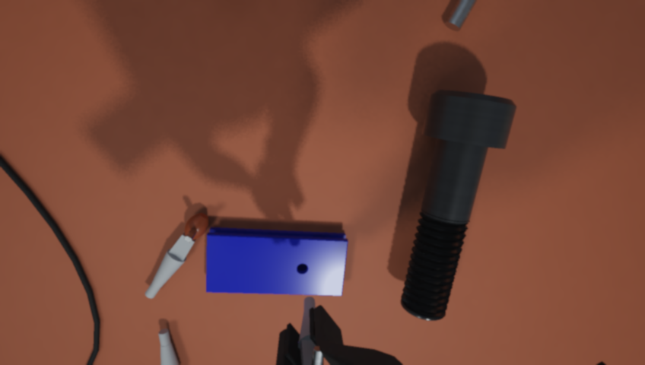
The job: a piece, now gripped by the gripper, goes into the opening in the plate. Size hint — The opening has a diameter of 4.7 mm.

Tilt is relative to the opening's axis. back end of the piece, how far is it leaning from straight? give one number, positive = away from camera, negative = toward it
+5°
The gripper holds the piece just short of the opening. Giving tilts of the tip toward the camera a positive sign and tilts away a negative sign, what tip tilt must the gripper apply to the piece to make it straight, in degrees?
-5°
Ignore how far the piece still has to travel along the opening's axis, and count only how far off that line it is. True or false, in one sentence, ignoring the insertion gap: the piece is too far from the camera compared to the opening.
True, it is too far from the camera.
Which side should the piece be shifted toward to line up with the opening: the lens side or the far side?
the lens side
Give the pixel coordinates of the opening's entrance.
x=302, y=268
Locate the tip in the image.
x=309, y=300
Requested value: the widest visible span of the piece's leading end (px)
11 px
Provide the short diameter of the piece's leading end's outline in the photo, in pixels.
9 px
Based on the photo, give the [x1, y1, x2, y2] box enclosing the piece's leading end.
[303, 296, 314, 305]
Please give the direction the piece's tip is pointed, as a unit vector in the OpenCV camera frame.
[-0.07, -0.33, 0.94]
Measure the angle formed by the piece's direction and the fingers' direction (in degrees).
9°
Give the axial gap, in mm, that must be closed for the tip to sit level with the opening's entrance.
22 mm
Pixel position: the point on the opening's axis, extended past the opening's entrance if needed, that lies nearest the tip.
x=305, y=297
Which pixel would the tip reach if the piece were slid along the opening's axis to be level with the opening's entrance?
x=305, y=272
